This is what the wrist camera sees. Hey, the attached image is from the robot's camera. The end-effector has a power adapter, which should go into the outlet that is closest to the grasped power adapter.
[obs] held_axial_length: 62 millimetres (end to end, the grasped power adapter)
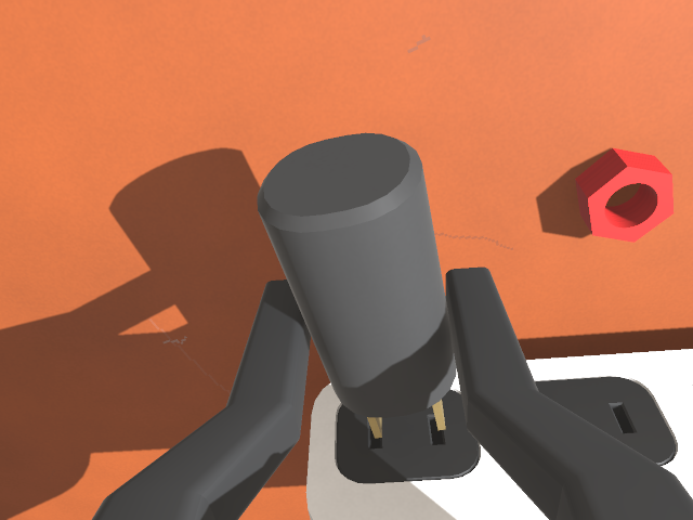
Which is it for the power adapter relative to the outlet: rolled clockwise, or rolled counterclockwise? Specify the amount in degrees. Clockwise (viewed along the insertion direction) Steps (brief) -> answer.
Across its tip, its midline runs from [374, 425] to [444, 416]
Matched to the outlet, that would run from [374, 426] to [444, 416]
So it's rolled about 1° clockwise
=> clockwise, 1°
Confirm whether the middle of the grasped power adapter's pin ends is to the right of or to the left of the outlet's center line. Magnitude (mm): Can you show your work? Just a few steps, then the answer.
Tip at [409, 421], outlet at [405, 431]
Gap along the axis ≈ 3.7 mm
Pushed straight in, it lands at [409, 432]
Its miss has a component of 4.5 px right
Scale that way ≈ 4.86 px/mm
Offset = 4.5 / 4.86 = 0.9 mm
=> right, 0.9 mm
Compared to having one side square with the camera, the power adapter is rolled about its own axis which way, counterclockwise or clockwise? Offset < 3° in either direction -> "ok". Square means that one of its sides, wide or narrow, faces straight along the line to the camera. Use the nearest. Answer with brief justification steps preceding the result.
Across its tip, its midline runs from [374, 425] to [444, 416]
Square to the camera, that would run from [375, 430] to [442, 411]
So it's rolled about 10° clockwise
=> clockwise
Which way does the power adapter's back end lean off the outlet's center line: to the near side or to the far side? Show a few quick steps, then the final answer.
Tip at [409, 421]
50 mm back along its center line: [354, 236]
If it were straight, that would be at [397, 208]
The difference has a component of 20.9 px to the near side
At about 3.57 px/mm, that's 20.9 / 3.57 = 5.9 mm
Its back end leans asin(5.9 / 50) = 7° that way, so its tip points to the far side
=> near side
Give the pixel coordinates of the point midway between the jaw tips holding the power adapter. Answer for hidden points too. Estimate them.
[377, 294]
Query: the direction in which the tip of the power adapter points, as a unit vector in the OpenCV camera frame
[0.22, 0.72, 0.66]
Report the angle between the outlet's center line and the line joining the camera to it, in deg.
38°
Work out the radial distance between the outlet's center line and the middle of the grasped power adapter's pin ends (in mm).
1.0 mm
